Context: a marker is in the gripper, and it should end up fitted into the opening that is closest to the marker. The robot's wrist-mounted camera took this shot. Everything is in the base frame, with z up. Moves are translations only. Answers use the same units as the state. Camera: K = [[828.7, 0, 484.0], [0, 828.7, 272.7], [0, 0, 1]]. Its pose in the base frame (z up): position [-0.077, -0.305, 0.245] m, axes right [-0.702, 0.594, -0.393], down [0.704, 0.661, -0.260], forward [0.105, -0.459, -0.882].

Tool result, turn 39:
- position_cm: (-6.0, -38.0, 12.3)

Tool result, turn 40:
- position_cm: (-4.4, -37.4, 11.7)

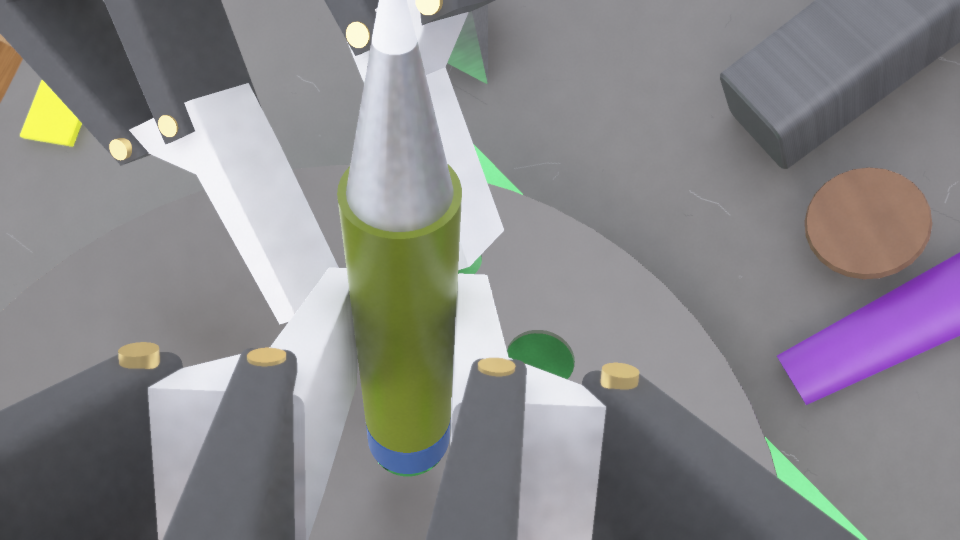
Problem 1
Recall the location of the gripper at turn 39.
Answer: (-6.0, -38.0, 12.3)
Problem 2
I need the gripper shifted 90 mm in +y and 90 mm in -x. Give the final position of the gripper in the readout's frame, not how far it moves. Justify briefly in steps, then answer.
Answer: Now at (-4.4, -37.4, 11.7)
Move by (-9.0, 9.0, 0.0)
x: -4.4 - 9.0 = -13.4
y: -37.4 + 9.0 = -28.4
z: 11.7 + 0.0 = 11.7
=> (-13.4, -28.4, 11.7)
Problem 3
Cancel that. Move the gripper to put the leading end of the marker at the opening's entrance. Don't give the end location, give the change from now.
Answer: (0.7, -0.7, -1.8)
